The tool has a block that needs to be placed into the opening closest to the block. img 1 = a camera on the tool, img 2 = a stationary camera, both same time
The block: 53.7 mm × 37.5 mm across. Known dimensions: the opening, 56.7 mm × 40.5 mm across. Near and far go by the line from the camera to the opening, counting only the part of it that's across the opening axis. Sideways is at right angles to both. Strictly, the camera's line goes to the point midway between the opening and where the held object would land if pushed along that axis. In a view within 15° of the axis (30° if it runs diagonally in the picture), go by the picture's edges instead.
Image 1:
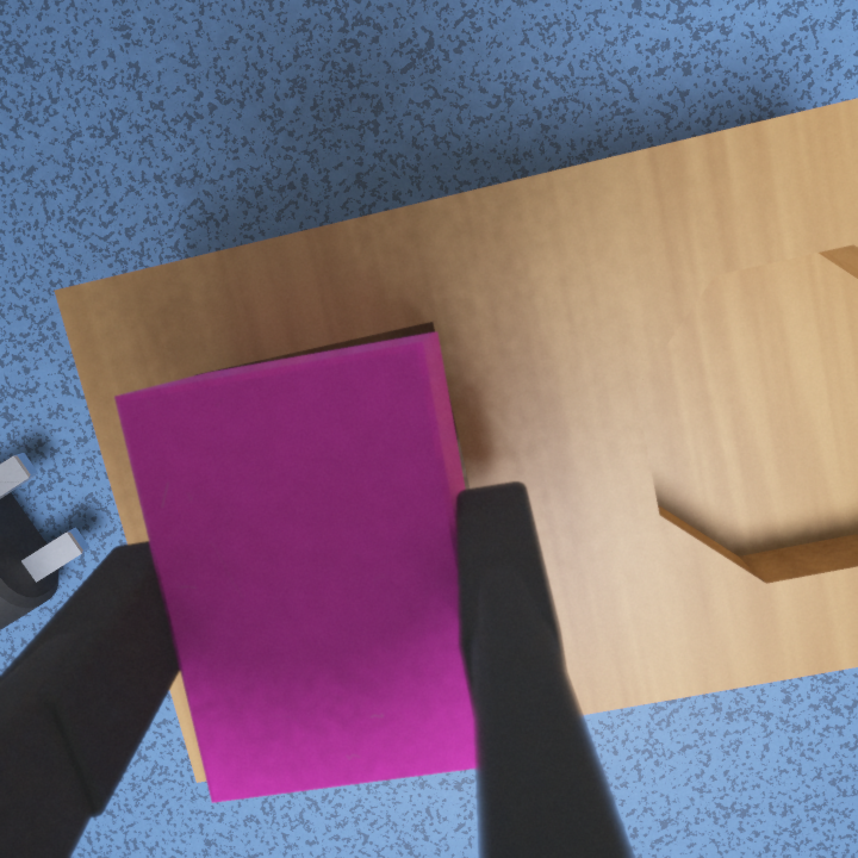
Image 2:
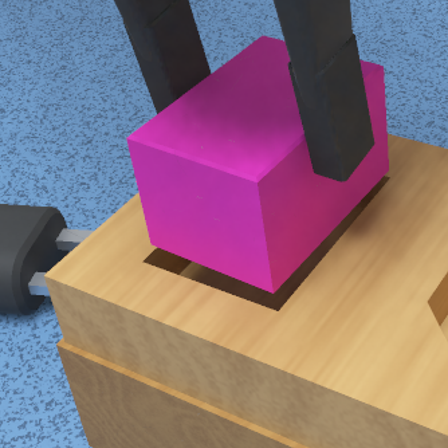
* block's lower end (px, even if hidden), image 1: (354, 513)
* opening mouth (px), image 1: (352, 513)
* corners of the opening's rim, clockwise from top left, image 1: (194, 374), (432, 321), (505, 647), (278, 689)
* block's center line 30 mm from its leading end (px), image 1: (316, 577)
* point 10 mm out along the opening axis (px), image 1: (342, 530)
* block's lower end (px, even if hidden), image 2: (274, 208)
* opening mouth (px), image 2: (271, 217)
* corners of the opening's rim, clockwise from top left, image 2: (142, 261), (266, 143), (390, 177), (278, 311)
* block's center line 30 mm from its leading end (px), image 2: (261, 111)
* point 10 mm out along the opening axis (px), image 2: (267, 187)
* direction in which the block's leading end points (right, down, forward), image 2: [0.07, 0.82, 0.56]
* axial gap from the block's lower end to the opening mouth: 3.0 mm
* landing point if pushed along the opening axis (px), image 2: (275, 217)
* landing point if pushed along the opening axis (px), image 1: (357, 508)
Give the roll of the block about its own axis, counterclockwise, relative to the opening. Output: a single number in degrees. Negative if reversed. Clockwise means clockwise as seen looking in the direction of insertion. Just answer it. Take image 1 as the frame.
-2
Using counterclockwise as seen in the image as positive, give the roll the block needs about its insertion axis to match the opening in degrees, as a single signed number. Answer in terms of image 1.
2
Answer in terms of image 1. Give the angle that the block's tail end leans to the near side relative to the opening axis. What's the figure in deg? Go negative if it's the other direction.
0
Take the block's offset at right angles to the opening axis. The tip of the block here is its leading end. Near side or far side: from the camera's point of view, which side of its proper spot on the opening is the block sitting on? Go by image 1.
Near side
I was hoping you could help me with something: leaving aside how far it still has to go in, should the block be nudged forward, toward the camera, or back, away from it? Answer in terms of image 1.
back
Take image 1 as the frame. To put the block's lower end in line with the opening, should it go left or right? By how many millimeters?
left, 0.2 mm
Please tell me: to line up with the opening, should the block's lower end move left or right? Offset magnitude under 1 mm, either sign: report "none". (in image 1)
none
